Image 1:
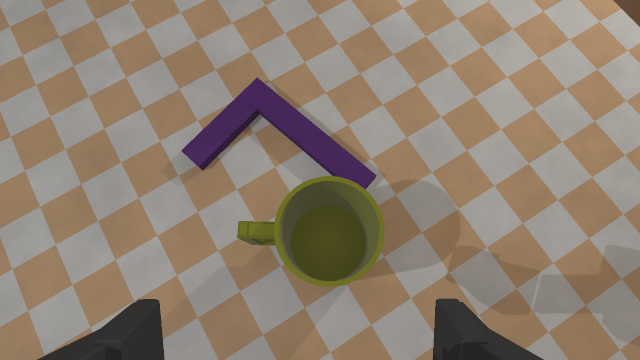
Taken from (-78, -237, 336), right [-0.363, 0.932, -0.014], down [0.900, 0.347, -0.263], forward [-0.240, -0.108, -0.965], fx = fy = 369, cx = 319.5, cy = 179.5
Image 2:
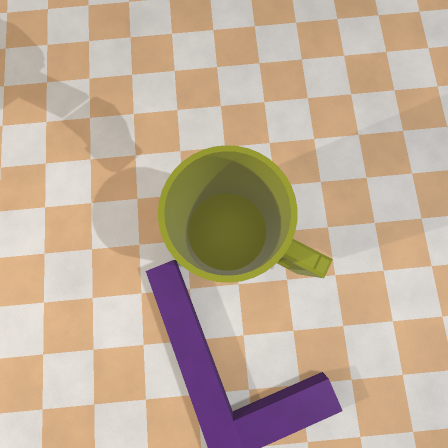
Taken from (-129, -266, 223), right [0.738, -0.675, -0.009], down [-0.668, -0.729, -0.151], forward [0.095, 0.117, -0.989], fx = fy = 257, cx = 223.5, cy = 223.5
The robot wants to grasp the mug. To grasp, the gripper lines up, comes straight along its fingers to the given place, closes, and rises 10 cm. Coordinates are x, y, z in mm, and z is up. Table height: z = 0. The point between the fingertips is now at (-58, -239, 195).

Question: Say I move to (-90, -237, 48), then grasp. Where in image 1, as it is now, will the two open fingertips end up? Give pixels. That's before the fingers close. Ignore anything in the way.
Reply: (266, 265) and (394, 264)

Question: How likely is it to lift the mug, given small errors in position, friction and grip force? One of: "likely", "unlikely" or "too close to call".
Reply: likely

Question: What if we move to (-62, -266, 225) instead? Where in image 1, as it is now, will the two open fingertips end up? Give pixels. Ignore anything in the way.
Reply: (43, 298) and (377, 297)

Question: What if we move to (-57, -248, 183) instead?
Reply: (154, 322) and (402, 322)
